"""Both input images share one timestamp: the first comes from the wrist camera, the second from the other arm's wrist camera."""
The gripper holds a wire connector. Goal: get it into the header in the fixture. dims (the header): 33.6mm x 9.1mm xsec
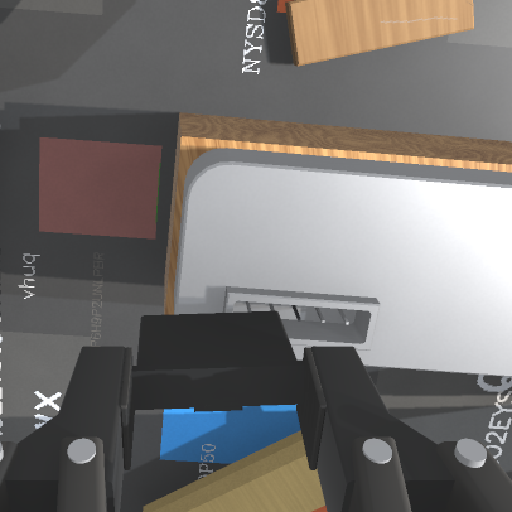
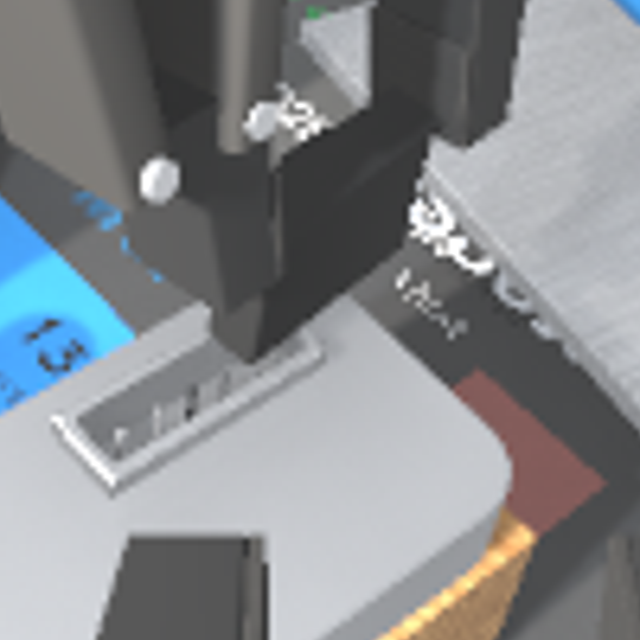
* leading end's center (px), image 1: x=209, y=328
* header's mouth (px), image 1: x=300, y=322
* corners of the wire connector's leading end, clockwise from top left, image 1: x=140, y=315, x=278, y=310, x=278, y=342, x=142, y=346
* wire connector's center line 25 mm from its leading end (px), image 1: x=218, y=385
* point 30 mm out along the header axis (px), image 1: x=329, y=394
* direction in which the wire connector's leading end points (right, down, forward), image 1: [-0.01, -0.30, 0.95]
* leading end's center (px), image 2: x=308, y=287
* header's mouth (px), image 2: x=194, y=381
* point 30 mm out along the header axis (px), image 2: x=214, y=230
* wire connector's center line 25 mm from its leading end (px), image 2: x=335, y=166
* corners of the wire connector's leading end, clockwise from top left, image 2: x=204, y=332, x=361, y=213, x=404, y=246, x=250, y=369
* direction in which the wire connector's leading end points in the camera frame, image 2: [-0.15, 0.67, 0.73]
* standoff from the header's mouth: 2 mm
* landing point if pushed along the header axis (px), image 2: x=306, y=298
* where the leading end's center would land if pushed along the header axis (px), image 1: x=209, y=324
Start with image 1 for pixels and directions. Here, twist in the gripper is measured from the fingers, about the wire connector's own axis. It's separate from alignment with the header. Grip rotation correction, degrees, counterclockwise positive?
-2°
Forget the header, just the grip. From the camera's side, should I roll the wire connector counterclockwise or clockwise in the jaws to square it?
clockwise
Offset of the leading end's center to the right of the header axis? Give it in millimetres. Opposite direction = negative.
-22
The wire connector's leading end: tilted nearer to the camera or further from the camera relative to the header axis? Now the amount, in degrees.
further, 1°
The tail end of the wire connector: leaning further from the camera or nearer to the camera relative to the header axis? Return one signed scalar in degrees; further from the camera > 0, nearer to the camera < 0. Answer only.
-1
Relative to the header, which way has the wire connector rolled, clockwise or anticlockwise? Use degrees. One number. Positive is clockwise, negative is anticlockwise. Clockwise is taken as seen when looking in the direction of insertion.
-7
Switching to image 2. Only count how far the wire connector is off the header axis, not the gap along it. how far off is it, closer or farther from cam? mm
farther, 18 mm
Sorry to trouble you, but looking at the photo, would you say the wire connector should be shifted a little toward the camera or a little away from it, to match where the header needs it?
toward
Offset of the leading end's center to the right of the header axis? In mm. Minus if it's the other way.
+13
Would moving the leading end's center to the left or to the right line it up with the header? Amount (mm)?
left, 13 mm
